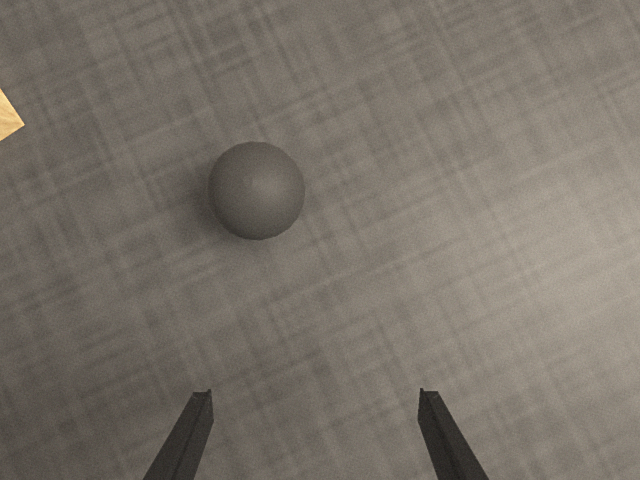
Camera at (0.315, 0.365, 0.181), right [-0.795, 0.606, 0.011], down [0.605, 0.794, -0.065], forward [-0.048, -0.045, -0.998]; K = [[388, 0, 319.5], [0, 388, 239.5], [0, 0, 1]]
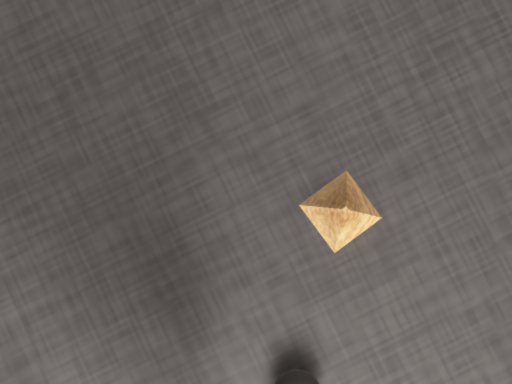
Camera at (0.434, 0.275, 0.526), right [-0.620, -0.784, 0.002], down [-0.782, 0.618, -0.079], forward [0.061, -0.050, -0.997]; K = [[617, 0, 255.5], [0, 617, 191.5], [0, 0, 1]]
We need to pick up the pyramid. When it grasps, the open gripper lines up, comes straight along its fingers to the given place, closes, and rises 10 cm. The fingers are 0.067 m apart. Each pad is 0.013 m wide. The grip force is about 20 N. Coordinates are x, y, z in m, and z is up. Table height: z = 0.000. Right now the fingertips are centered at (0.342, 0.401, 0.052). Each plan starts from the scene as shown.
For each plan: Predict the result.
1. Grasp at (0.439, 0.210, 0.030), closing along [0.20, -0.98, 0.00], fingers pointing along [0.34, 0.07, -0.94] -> The fingers miss it, and close on air.
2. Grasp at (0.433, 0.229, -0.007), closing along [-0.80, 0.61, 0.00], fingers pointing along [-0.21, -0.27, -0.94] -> A finger hits the table on the way in.
